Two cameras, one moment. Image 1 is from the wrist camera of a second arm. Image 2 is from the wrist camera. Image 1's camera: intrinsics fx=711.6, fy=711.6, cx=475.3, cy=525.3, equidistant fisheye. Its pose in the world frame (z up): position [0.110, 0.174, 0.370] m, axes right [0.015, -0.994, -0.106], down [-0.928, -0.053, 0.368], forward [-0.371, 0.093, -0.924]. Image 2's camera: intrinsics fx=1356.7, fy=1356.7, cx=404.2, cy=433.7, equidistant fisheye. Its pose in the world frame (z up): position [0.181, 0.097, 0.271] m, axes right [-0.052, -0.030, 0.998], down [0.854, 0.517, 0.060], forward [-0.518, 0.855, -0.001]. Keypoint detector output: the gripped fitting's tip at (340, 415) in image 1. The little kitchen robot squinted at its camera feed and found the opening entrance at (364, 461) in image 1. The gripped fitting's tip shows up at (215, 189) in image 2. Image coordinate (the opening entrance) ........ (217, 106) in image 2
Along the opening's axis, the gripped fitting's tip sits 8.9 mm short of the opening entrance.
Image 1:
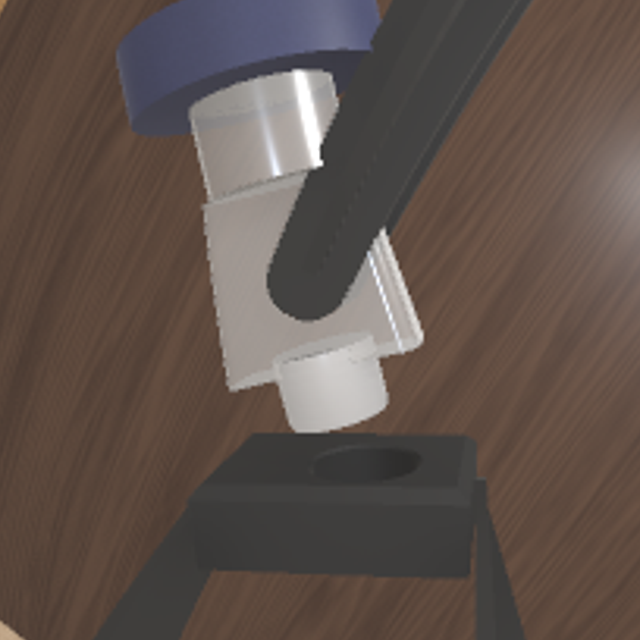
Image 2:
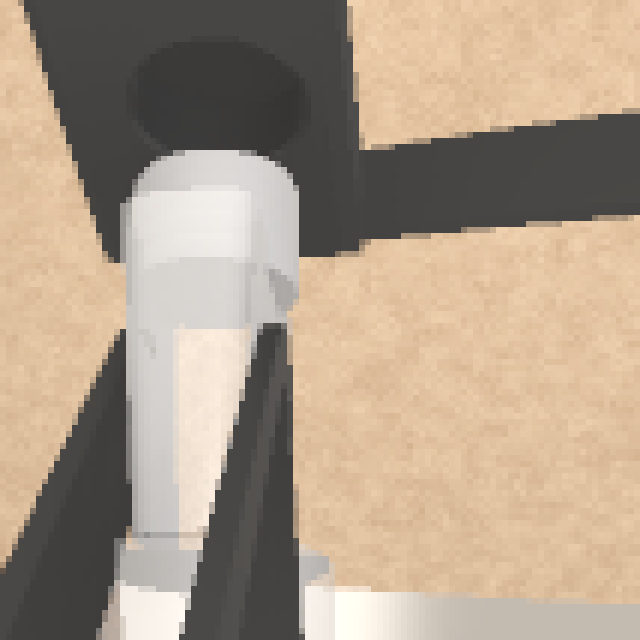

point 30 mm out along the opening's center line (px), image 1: (358, 299)
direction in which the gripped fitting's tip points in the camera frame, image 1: [0.20, 0.88, 0.42]
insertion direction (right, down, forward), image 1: [-0.01, 0.91, 0.42]
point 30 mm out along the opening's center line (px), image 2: (192, 319)
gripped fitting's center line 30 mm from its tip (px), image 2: (209, 442)
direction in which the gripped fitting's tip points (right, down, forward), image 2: [-0.03, -0.94, 0.33]
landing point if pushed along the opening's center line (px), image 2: (222, 132)
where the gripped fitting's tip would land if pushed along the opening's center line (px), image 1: (342, 461)

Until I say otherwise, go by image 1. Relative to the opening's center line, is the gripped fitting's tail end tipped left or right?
left

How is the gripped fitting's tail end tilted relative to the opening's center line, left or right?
left

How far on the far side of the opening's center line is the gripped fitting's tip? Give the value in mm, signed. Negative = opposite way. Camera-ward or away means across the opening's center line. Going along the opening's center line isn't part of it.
0.9

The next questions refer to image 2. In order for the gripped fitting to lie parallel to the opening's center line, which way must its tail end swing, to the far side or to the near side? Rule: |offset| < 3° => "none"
near side
